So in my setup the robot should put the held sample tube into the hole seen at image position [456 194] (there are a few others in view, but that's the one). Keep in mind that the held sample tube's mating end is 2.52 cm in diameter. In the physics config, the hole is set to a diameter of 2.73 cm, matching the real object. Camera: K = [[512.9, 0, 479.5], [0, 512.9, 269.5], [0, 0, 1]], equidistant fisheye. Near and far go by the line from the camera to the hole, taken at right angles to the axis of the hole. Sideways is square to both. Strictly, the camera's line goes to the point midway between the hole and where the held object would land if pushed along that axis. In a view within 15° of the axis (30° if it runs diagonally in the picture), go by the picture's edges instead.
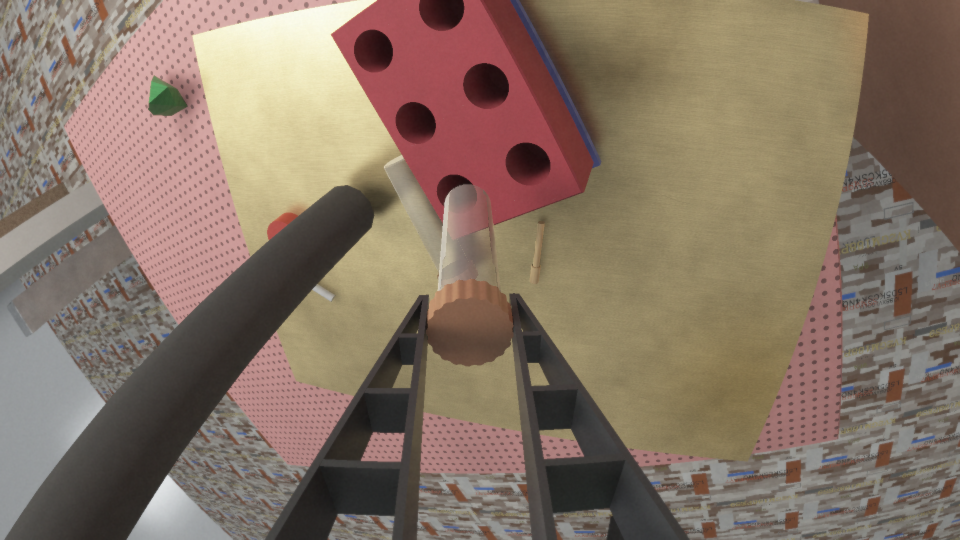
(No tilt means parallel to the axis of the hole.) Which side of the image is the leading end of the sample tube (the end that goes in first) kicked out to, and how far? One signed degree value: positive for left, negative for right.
14°
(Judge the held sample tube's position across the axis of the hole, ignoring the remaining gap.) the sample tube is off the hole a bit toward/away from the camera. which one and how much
toward, 24.4 mm
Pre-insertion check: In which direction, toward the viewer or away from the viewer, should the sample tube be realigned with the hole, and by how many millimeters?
Away from the viewer, 24.4 mm
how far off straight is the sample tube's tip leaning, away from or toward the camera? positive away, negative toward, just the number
+13°
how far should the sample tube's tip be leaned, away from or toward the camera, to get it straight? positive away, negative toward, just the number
-13°
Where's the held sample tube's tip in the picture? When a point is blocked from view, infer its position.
[467, 205]
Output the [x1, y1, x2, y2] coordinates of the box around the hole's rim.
[436, 174, 476, 213]
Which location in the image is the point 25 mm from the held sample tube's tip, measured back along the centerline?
[468, 225]
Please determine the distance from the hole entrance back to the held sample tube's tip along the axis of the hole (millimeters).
40.5
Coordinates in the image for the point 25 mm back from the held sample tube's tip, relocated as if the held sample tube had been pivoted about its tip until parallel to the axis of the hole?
[451, 226]
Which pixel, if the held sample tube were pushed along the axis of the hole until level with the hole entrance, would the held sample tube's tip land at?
[489, 177]
